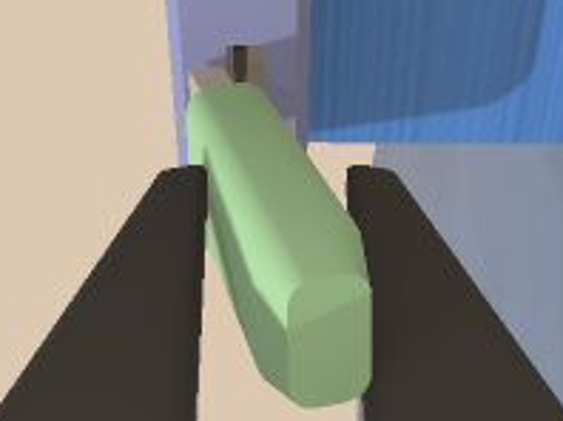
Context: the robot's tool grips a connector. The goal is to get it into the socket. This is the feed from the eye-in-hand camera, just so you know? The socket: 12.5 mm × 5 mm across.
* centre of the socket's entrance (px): [245, 83]
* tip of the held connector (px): [207, 110]
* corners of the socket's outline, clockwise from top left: [225, 46], [264, 46], [265, 119], [228, 119]
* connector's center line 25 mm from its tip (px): [255, 200]
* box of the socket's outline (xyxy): [225, 46, 265, 119]
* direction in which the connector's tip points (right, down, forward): [-0.25, -0.27, 0.93]
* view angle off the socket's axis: 41°
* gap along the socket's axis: 2 mm
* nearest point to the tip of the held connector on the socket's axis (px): [245, 96]
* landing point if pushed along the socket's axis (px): [209, 98]

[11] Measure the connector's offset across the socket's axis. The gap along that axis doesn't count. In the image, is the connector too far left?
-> Yes

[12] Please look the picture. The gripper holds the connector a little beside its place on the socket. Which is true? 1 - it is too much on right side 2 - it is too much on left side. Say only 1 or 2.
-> 2

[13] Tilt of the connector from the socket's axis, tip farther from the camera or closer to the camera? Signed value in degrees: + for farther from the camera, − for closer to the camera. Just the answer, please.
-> 20

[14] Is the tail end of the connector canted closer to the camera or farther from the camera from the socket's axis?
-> closer

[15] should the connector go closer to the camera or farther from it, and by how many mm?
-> closer to the camera, 3 mm

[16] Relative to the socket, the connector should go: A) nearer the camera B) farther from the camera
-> A

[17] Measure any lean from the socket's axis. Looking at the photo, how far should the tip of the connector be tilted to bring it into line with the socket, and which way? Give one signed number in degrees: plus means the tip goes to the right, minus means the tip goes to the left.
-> 14°

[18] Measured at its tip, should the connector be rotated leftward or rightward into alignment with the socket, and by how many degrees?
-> Rightward, 14°
